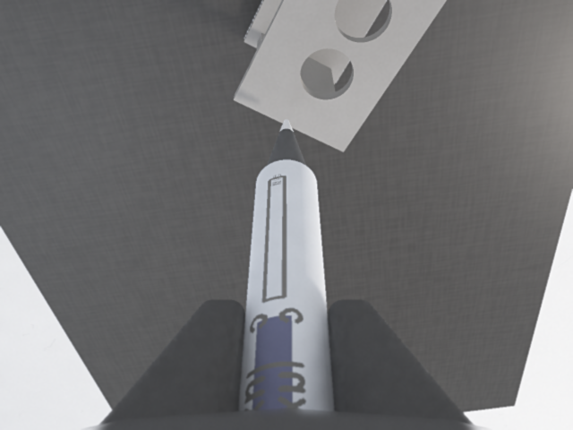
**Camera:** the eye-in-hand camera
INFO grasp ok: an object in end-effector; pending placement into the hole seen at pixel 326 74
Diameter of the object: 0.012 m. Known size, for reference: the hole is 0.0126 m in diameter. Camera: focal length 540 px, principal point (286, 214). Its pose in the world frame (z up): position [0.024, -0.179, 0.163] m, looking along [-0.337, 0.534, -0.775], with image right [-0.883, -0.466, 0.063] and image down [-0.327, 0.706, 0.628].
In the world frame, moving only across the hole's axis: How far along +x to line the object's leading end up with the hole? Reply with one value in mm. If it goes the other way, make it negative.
-3.7
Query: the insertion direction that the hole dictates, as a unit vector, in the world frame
[-0.07, 0.00, -1.00]
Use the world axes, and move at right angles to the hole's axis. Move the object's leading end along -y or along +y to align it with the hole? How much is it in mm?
13.2 mm -y
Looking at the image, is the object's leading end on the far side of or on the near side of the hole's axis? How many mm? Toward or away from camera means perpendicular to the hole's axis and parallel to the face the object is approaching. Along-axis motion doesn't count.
9.1 mm to the far side
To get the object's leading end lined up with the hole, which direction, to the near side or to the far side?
near side
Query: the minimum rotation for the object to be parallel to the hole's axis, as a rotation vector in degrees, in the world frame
[0, 0, 0]
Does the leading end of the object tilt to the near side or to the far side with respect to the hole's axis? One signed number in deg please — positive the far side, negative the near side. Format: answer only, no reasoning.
0
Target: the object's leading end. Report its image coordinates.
(286, 121)
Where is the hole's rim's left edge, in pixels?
(300, 77)
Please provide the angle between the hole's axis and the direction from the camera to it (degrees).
23
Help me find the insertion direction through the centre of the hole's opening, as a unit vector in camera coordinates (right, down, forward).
[0.00, -0.60, 0.80]
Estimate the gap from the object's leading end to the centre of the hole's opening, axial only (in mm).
4.2
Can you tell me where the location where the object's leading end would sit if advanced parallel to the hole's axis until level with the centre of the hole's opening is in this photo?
(286, 113)
